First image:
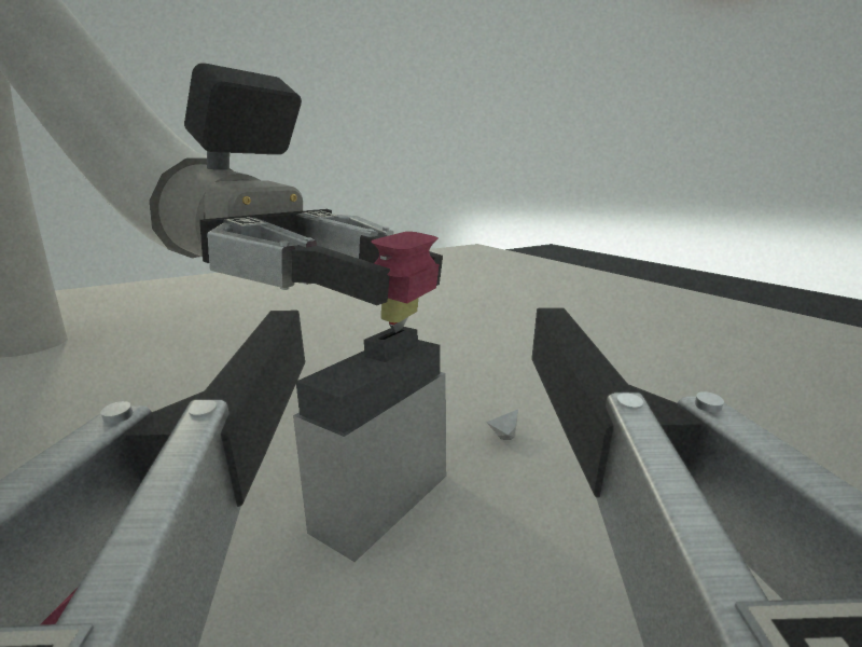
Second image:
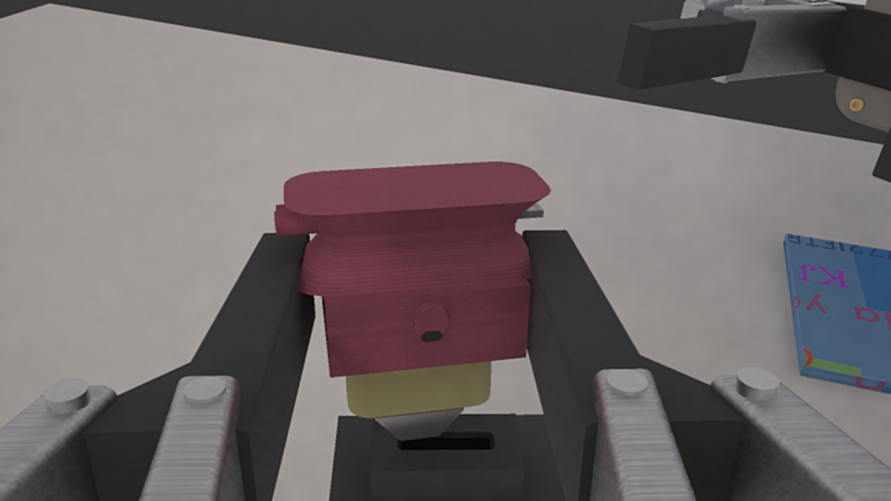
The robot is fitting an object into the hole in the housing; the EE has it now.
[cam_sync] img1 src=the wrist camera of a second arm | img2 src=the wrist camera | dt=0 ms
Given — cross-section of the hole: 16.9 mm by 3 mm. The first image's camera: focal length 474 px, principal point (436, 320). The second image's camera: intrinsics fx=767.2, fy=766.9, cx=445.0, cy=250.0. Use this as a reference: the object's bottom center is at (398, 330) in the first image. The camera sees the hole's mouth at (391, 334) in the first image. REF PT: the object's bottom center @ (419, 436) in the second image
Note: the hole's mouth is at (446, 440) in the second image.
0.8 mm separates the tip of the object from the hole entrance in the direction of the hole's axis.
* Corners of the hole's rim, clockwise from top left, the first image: (378, 338), (399, 329), (403, 330), (383, 339)
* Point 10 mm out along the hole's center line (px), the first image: (390, 316)
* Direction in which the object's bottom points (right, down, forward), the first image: [-0.12, 0.92, 0.37]
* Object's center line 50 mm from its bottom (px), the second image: (416, 186)
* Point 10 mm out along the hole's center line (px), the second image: (447, 402)
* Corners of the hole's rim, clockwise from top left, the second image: (401, 435), (490, 434), (491, 446), (401, 447)
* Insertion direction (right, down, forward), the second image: [-0.03, 0.84, 0.54]
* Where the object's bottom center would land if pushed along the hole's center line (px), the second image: (419, 439)
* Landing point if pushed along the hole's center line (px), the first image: (398, 331)
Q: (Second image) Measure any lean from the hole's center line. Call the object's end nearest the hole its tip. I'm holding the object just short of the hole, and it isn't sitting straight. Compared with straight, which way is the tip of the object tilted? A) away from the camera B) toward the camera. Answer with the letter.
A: B
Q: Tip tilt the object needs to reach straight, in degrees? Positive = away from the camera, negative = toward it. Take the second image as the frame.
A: +8°
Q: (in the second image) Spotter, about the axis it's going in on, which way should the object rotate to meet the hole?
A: Clockwise
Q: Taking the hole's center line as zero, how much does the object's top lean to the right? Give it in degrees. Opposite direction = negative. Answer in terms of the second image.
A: -1
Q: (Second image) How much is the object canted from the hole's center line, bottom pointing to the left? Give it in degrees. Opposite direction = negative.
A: -1
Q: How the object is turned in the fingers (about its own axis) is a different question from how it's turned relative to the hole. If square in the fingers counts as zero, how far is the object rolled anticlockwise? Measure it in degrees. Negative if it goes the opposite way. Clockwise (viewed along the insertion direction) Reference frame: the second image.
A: 9
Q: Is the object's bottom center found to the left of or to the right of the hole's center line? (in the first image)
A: Right
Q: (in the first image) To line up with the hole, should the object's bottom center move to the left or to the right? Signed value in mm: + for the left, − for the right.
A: 3.7
